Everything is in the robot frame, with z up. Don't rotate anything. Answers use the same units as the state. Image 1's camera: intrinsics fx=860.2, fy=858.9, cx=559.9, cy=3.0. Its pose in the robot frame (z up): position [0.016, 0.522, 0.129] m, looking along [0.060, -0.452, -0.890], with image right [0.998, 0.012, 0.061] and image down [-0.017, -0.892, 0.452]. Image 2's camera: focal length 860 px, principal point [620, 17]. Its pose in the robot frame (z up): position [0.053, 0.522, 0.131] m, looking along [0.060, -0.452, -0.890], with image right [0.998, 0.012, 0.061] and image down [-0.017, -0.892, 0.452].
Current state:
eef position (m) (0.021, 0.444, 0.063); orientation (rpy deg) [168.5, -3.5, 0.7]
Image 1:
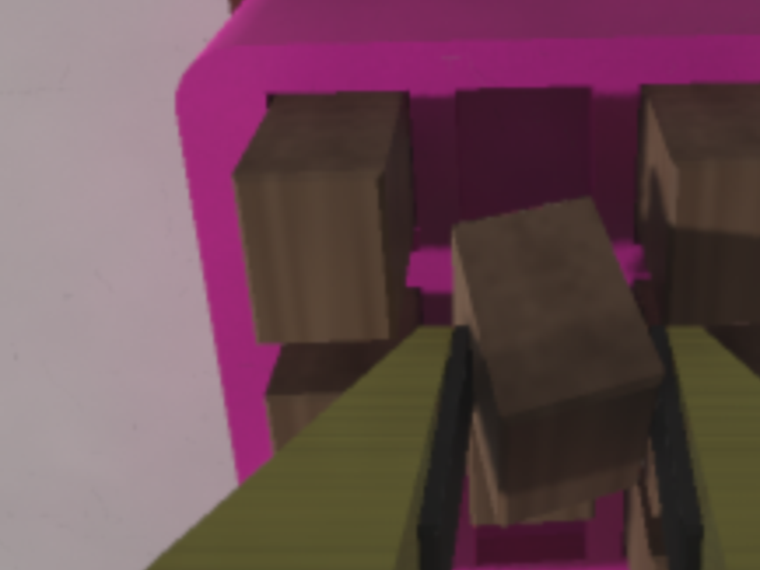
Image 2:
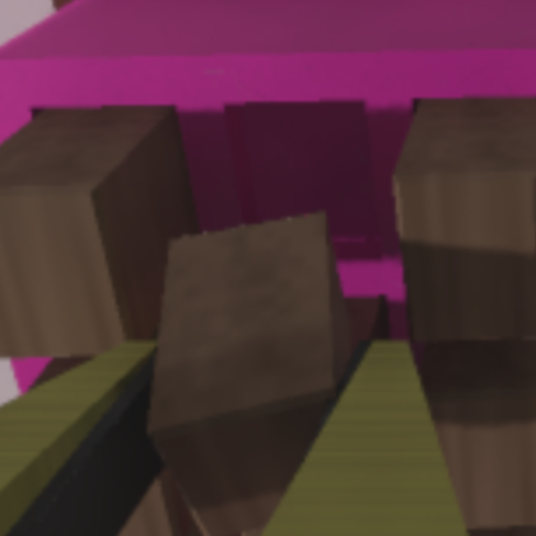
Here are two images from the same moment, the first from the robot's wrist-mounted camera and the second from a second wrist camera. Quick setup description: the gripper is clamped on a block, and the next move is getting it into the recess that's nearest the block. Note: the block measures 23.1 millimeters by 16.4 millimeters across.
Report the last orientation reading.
[168.5, -3.5, 0.7]
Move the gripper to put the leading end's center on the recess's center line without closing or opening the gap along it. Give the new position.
(0.022, 0.449, 0.062)
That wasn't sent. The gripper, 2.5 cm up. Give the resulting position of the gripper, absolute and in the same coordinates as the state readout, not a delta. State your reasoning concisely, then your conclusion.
Now at (0.021, 0.444, 0.063)
Move by (0.000, 0.000, 0.025)
x: 0.021 + 0.000 = 0.021
y: 0.444 + 0.000 = 0.444
z: 0.063 + 0.025 = 0.088
=> (0.021, 0.444, 0.088)
